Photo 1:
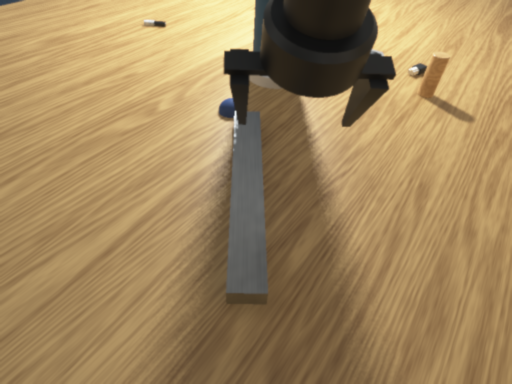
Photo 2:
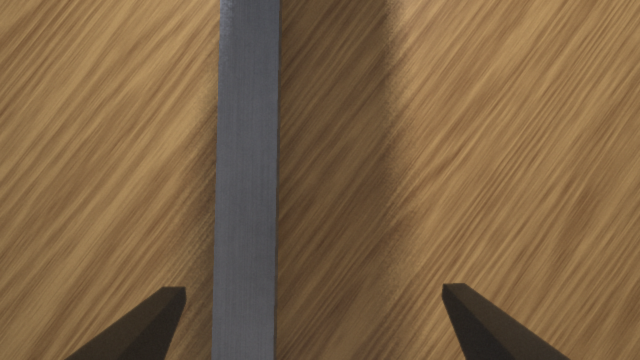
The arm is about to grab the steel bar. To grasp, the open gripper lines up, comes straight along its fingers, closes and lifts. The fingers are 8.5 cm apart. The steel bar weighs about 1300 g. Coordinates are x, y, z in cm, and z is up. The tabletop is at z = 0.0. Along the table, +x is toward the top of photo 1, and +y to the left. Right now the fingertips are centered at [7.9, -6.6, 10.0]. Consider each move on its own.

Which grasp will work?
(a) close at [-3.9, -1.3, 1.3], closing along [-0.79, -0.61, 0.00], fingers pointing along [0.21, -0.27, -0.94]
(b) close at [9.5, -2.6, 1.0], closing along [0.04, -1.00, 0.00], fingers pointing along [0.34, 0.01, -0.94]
(b)

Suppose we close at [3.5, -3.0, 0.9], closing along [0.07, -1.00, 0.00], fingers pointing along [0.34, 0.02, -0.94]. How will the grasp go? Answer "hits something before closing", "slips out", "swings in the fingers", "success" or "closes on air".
swings in the fingers

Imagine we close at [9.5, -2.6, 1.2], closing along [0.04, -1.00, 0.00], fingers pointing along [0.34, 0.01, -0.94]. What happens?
It's held firmly, and lifts cleanly.
